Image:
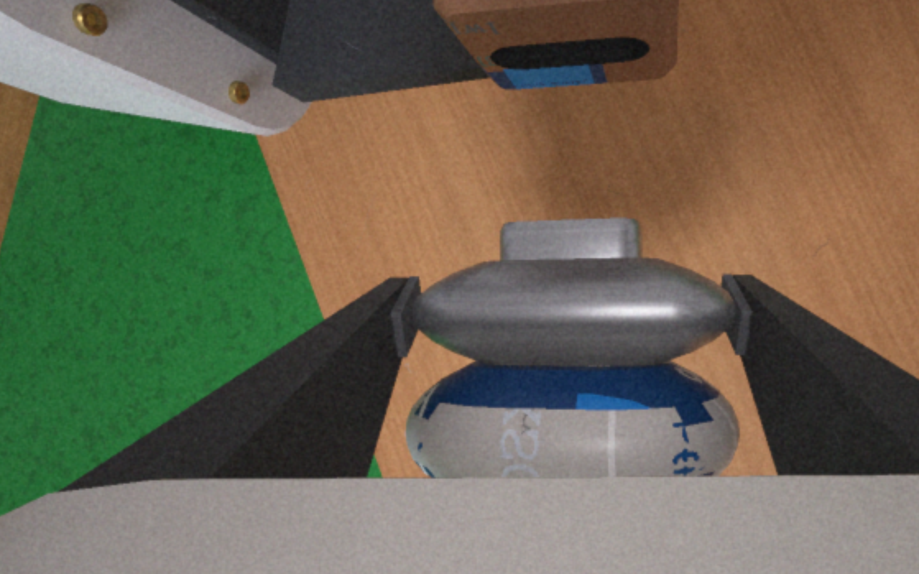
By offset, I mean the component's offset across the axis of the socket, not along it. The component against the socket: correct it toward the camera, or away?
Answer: toward the camera
